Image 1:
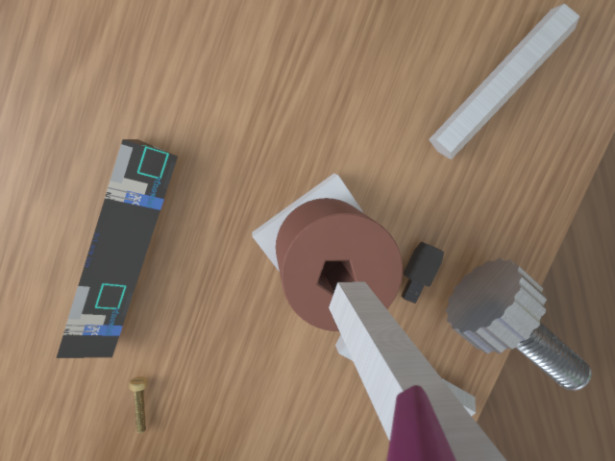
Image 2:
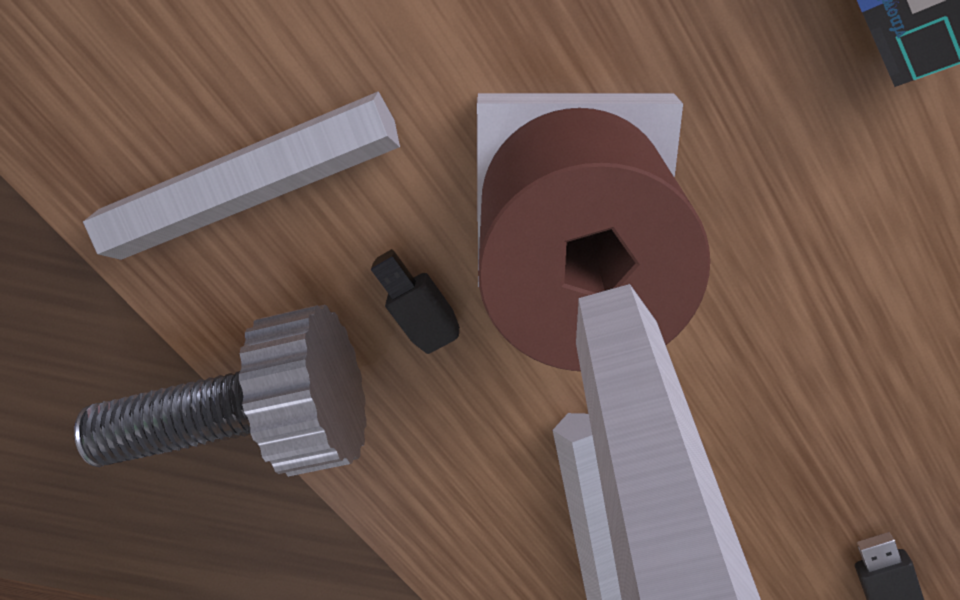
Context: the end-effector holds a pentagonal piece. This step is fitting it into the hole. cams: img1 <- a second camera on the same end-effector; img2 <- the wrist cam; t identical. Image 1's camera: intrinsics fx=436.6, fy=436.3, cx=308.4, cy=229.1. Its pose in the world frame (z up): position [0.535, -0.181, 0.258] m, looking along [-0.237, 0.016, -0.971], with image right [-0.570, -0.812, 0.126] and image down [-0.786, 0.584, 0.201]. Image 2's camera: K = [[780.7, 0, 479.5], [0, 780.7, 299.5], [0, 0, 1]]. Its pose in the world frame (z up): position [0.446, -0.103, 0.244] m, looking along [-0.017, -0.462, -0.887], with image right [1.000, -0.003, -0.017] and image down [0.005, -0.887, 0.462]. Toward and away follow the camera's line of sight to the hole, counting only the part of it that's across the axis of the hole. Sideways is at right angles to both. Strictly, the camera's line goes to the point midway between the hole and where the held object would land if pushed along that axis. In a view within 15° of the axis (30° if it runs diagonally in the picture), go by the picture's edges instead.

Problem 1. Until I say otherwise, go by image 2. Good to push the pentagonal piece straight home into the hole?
Yes. It's lined up and straight, so slide it straight in.

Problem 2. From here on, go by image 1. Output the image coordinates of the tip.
(350, 300)

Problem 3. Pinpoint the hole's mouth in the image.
(337, 277)

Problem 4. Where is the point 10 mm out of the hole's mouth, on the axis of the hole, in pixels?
(342, 285)

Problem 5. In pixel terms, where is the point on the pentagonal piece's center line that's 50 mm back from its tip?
(395, 372)

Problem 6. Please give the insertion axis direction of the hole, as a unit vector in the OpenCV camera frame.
[-0.13, -0.20, 0.97]

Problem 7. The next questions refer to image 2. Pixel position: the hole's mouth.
(597, 264)

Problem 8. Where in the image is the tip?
(612, 321)

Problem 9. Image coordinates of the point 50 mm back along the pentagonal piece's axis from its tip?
(661, 500)

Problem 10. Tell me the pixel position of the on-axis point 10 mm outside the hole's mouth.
(602, 284)

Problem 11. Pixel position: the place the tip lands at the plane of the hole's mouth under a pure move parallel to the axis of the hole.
(596, 263)

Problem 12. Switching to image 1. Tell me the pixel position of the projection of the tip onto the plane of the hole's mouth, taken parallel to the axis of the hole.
(337, 277)
